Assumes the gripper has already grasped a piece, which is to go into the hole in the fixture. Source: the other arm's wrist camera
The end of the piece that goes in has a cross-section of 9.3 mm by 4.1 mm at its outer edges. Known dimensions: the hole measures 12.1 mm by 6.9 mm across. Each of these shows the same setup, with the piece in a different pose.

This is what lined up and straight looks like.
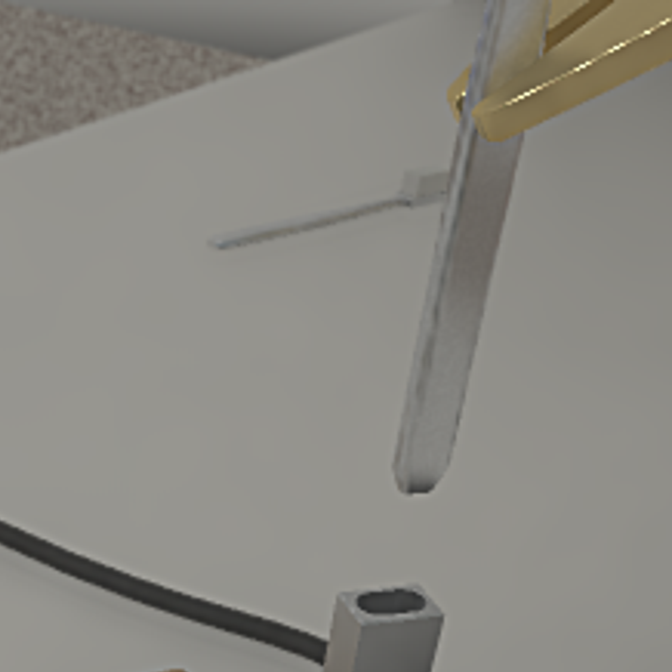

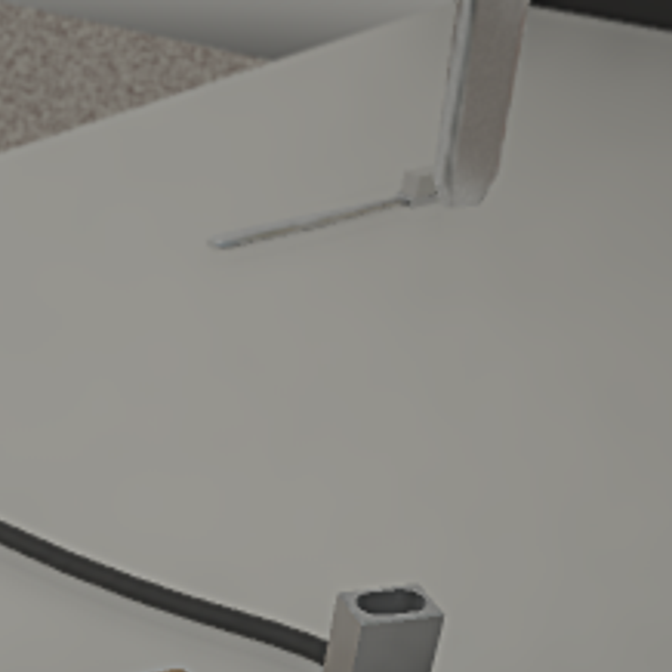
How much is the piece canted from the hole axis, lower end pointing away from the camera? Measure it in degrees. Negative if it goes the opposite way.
2

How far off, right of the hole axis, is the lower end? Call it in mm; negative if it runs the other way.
-1.9

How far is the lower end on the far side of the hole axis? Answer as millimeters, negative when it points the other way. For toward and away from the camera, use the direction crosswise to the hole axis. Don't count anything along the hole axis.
-1.0
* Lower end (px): (461, 204)
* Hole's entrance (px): (391, 602)

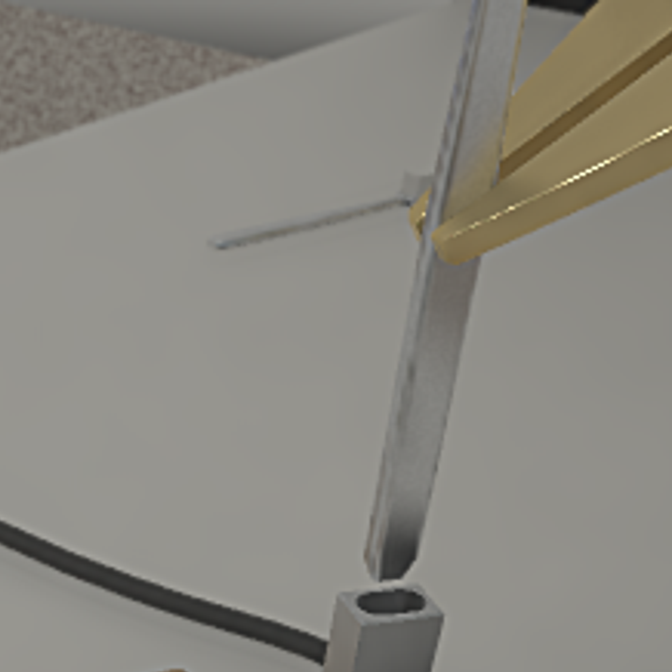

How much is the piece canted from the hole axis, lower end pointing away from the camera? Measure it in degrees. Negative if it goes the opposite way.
1

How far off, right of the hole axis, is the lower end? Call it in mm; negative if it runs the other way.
-1.5

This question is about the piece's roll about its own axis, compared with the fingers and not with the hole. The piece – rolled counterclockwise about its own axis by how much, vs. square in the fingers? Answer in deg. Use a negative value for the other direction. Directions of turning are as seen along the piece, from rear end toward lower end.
0

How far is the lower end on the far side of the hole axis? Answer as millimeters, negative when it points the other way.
-1.0
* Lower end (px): (387, 576)
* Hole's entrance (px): (391, 602)

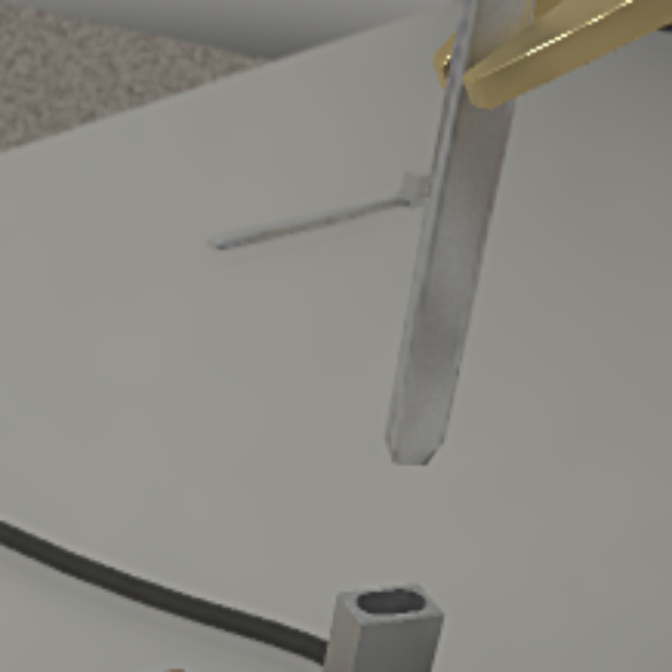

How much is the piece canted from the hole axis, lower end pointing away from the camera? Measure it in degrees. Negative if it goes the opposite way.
2

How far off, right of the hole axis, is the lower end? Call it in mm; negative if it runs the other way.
-1.7

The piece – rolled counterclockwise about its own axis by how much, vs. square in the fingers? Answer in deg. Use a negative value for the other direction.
-14

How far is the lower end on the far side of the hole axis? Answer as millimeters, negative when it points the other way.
0.3
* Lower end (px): (409, 461)
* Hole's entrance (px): (391, 602)

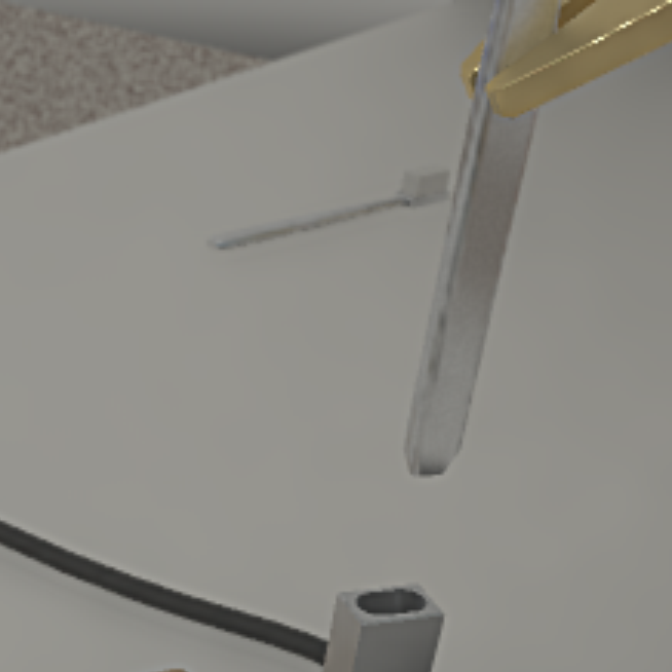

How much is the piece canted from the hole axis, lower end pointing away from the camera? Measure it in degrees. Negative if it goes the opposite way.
0

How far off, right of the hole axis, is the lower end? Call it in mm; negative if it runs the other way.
1.1

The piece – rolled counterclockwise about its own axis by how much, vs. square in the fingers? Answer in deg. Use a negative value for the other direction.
0

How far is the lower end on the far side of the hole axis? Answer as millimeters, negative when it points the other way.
0.7
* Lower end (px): (426, 471)
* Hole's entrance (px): (391, 602)

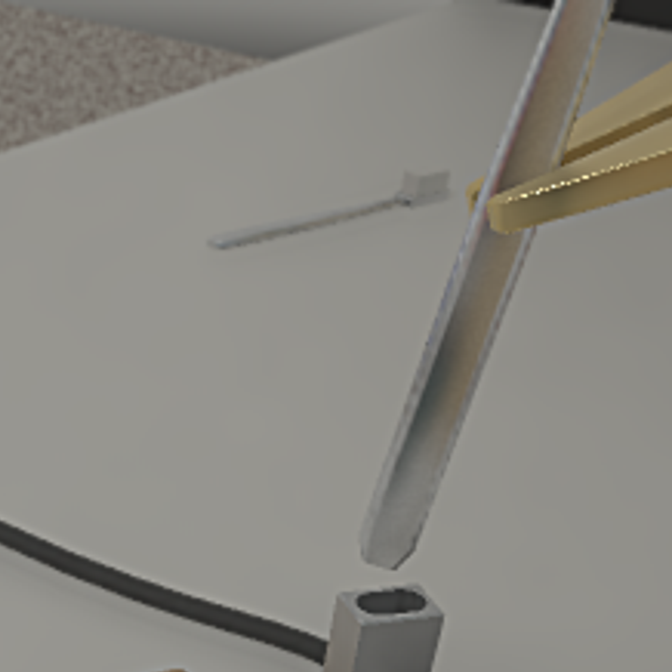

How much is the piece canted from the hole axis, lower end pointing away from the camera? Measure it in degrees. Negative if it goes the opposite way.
-11

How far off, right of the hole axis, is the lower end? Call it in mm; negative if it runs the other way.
-3.2

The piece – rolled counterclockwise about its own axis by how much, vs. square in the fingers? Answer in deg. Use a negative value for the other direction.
-16

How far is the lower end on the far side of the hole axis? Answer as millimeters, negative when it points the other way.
-1.9
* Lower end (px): (378, 564)
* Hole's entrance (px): (391, 602)

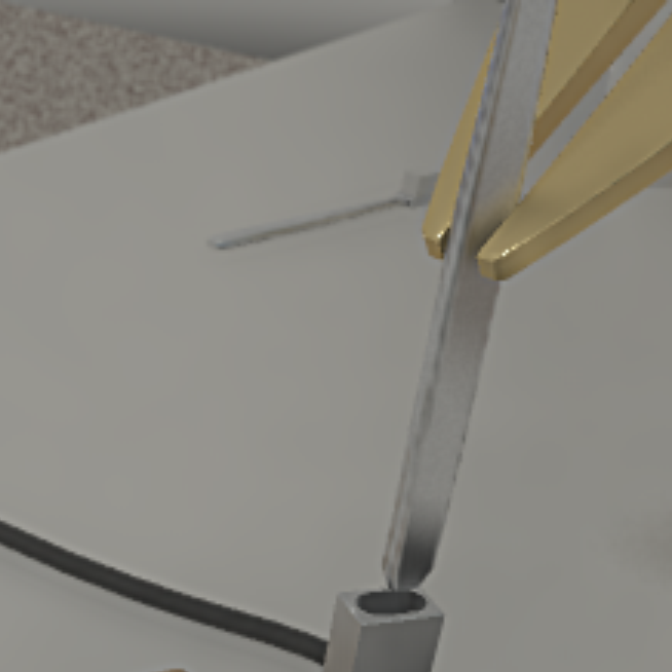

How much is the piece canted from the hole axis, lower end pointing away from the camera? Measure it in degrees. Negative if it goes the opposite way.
0

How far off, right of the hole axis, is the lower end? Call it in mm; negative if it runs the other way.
1.5

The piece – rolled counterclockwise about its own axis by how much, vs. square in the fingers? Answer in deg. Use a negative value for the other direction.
-25

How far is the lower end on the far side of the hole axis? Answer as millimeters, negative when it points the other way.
0.5
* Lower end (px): (404, 585)
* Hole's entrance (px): (391, 602)

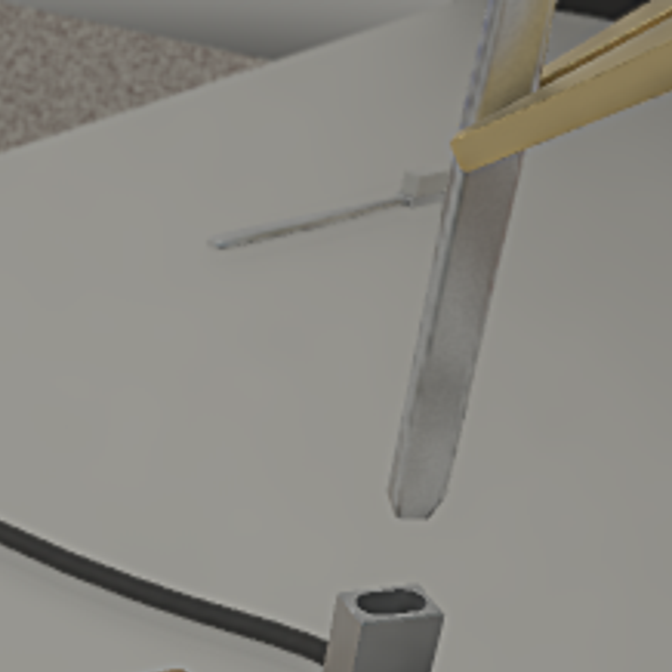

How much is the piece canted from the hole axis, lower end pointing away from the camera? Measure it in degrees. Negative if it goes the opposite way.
0

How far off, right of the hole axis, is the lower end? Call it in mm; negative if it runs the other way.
0.3

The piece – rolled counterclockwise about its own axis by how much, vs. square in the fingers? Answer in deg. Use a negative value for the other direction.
21

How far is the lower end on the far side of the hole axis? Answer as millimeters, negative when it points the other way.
-2.3
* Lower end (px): (411, 515)
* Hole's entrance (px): (391, 602)
